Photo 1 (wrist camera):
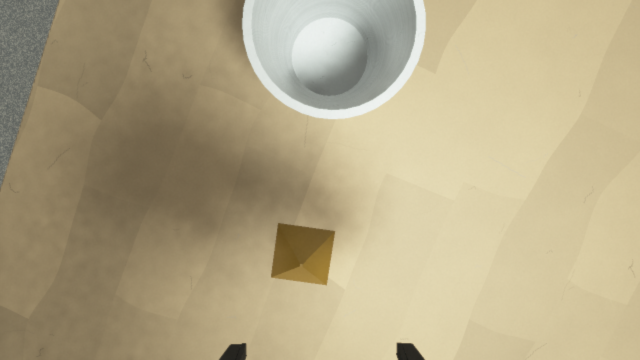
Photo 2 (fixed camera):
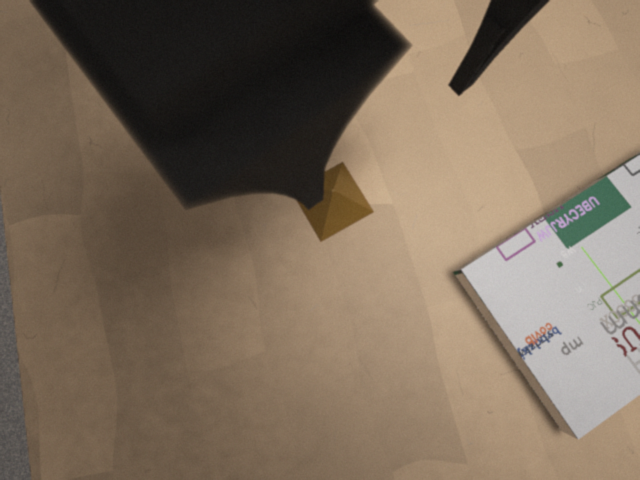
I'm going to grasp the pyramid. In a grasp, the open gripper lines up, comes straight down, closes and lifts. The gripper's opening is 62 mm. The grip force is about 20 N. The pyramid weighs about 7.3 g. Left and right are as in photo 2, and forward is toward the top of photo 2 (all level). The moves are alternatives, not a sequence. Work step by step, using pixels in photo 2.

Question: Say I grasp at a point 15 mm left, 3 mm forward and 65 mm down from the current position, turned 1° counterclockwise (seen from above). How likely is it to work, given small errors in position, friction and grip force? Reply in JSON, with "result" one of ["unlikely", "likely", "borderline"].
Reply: Open fingertips: (290, 227) and (380, 157)
Their height above the table: 16 mm
Way in: clear.
The fingers overlap it by 3 mm from their tips.
They meet a corner or a slope.
That's too steep for friction to hold.
Answer: {"result": "unlikely"}

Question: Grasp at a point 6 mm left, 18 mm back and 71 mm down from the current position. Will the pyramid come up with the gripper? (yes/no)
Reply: Open fingertips: (307, 268) and (397, 197)
Their height above the table: 11 mm
Way in: clear.
Between the pads: nothing. They close 11 mm short of it.
Answer: no
